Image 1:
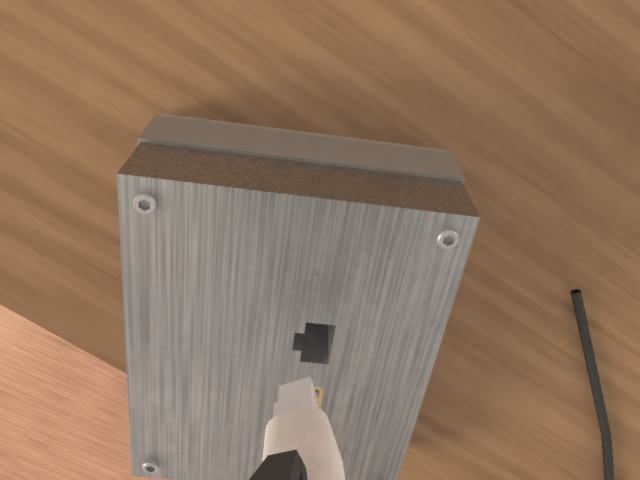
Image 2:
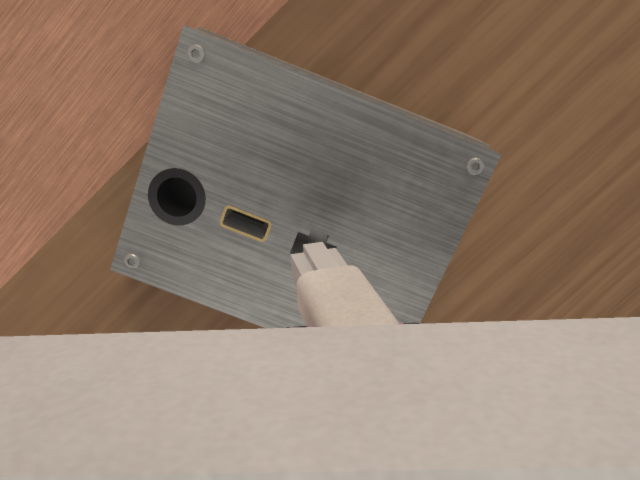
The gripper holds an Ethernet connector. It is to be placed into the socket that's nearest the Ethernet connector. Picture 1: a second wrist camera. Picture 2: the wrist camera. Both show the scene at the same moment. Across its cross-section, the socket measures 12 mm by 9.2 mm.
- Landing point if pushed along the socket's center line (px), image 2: [317, 240]
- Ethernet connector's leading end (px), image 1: [303, 405]

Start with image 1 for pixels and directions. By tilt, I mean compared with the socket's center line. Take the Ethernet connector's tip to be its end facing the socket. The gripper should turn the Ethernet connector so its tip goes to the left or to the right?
So the tip goes to the right.

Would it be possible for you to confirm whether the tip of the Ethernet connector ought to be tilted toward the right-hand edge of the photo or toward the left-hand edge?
It ought to be tilted toward the right-hand edge.
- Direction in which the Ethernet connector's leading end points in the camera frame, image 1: [-0.04, -0.21, 0.98]

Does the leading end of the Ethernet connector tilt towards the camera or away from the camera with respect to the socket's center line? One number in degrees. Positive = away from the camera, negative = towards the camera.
18

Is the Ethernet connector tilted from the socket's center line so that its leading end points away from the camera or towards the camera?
Away
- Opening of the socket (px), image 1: [317, 343]
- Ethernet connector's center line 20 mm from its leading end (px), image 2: [335, 299]
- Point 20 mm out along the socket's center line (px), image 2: [308, 273]

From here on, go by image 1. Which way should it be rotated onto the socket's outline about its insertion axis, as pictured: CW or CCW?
CW

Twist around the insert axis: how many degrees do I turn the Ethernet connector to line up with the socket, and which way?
24°, clockwise
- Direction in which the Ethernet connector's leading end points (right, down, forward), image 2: [-0.25, -0.38, 0.89]
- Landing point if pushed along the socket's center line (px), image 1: [305, 342]
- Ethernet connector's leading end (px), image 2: [313, 262]
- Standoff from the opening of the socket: 19.5 mm
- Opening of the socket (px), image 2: [313, 249]
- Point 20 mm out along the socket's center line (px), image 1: [317, 409]

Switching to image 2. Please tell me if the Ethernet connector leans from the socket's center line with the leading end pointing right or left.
Left

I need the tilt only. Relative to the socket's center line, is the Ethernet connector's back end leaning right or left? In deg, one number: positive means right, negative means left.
18
